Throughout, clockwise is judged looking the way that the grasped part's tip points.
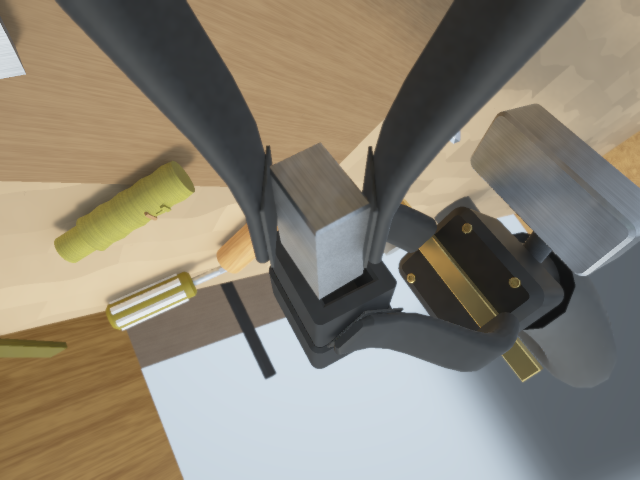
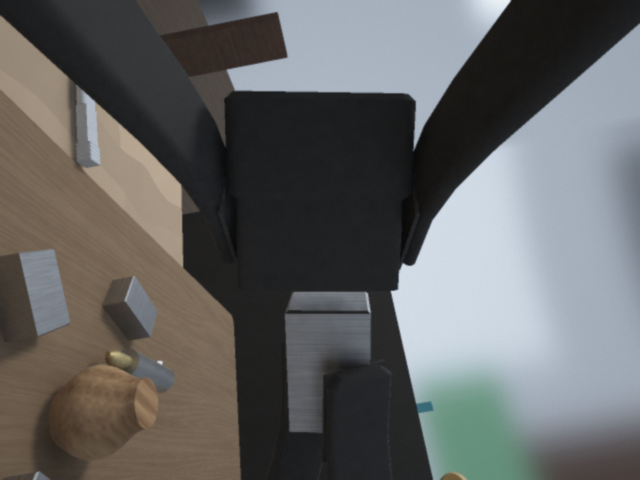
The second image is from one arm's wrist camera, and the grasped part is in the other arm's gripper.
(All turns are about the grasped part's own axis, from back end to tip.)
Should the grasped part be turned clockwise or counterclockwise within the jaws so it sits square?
clockwise
